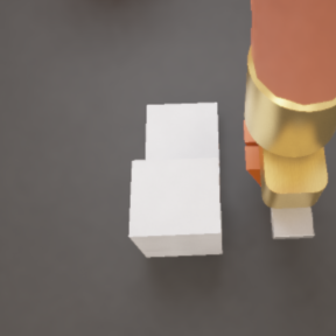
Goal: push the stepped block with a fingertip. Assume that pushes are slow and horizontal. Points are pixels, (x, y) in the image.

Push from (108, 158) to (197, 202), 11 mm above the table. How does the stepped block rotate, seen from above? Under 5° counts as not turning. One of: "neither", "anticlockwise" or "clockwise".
clockwise
